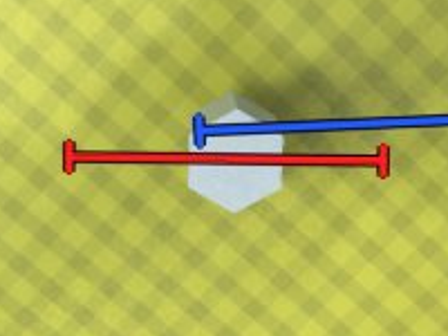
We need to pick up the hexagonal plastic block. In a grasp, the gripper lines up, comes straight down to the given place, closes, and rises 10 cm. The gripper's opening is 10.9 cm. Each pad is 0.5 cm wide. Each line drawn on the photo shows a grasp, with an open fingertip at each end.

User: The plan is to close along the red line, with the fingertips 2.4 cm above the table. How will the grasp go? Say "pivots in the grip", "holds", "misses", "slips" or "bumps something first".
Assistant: holds
